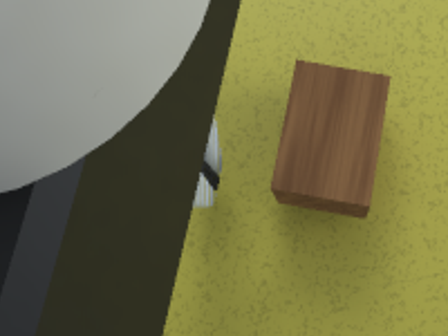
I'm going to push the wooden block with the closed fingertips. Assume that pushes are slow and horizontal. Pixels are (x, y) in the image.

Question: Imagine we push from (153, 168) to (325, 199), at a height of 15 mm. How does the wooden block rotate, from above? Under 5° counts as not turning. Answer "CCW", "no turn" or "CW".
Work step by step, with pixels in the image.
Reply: In the image, it goes mostly right.
The center of mass is at (332, 142).
The push's line passes below the center of mass.
Pushing right, below the center of mass, turns it counterclockwise.
Answer: CCW
